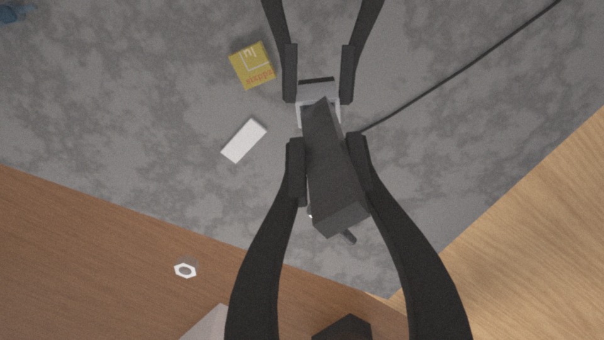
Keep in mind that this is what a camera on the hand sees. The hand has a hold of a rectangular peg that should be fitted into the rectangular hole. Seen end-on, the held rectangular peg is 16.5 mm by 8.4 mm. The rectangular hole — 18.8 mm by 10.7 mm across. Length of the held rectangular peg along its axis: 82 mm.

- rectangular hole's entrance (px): (318, 113)
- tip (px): (317, 110)
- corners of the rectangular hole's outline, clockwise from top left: (299, 106), (335, 102), (336, 120), (302, 124)
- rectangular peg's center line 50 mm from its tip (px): (328, 163)
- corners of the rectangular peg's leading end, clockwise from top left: (300, 113), (325, 95), (334, 107), (309, 124)
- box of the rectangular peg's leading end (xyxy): [300, 95, 334, 124]
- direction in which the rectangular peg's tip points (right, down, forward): [-0.05, -0.59, 0.81]
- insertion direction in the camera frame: [0.03, -0.54, 0.84]
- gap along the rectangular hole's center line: 0.1 cm
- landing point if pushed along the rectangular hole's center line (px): (317, 109)
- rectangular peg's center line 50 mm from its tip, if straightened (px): (319, 157)
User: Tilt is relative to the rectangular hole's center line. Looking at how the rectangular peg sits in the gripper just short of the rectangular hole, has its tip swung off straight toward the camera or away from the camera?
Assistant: Its tip has swung 3.6° toward the camera.
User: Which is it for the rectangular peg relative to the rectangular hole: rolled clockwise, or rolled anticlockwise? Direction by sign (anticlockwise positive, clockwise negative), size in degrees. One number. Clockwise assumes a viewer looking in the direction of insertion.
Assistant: 29.7
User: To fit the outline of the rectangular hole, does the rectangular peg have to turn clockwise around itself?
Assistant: yes
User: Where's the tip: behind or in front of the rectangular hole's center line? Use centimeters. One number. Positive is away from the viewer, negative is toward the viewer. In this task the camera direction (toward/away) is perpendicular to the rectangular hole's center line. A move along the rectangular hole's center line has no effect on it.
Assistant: -0.2
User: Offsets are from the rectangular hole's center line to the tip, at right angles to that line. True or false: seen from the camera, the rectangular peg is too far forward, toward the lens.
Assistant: True
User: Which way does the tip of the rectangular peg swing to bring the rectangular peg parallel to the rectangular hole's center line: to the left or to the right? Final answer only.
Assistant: right
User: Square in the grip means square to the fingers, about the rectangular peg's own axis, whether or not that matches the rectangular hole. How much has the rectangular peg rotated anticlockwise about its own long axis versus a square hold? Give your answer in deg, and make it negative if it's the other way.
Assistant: 29.5
